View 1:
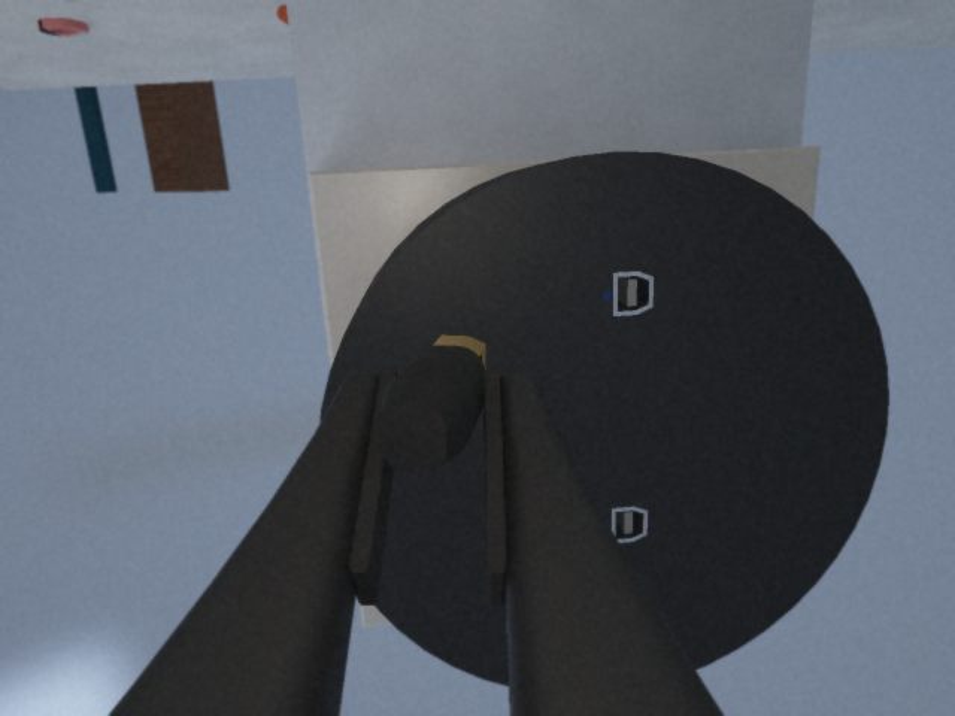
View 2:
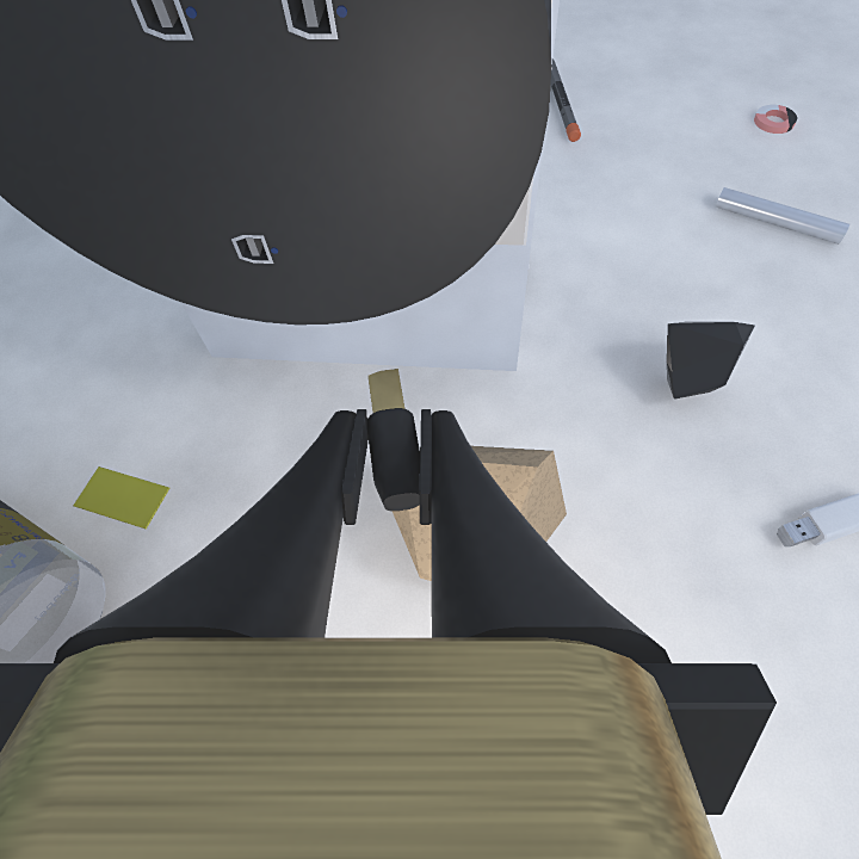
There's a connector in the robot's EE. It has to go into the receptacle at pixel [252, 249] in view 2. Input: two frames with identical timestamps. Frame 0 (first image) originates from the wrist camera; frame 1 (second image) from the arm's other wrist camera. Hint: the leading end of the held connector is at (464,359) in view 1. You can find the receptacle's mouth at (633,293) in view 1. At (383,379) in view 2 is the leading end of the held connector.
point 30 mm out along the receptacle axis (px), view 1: (686,318)
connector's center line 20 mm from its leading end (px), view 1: (437,400)
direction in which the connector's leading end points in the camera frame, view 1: [0.16, -0.28, 0.95]
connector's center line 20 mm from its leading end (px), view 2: (394,451)
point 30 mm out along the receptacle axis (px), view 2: (224,332)
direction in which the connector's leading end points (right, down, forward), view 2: [-0.16, -0.84, 0.52]
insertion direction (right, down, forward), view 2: [0.09, -0.86, 0.51]
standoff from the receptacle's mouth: 43.2 mm
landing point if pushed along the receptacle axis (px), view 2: (404,251)
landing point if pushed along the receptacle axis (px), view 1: (450,310)
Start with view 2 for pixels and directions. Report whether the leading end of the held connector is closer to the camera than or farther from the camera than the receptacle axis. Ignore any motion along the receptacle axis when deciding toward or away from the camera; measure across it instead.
closer
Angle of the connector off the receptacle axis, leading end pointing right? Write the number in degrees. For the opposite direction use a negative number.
-14
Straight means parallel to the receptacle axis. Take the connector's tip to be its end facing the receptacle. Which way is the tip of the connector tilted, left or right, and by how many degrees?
Left, 14 degrees
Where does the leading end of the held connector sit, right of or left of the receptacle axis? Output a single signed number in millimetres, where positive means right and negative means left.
40.3
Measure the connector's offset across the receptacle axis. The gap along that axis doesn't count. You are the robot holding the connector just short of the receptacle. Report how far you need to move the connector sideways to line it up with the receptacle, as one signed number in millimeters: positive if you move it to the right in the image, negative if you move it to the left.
-40.3 mm
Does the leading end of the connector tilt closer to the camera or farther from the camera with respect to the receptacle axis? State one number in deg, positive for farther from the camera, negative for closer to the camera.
6
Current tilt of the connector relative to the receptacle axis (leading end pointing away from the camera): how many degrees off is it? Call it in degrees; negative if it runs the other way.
6
